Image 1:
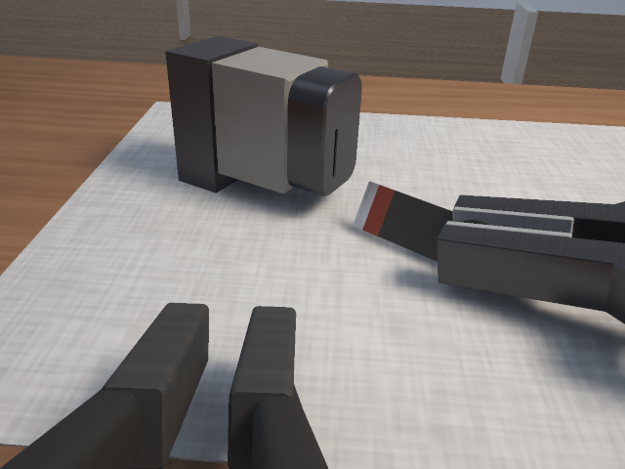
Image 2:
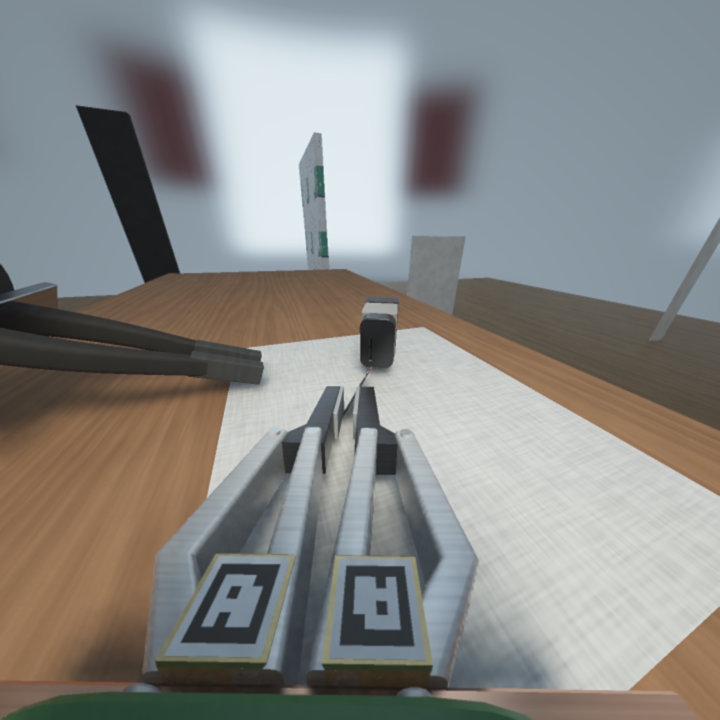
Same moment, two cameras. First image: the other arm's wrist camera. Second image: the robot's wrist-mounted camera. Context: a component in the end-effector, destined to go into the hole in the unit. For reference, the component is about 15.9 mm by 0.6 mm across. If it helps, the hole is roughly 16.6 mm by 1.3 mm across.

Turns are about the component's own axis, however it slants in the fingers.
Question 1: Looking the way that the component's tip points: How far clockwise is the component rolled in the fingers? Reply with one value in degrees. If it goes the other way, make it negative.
+30
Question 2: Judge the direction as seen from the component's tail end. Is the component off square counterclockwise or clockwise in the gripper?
Clockwise
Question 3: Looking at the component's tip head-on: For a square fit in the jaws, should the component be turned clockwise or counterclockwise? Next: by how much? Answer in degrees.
Clockwise, 30°
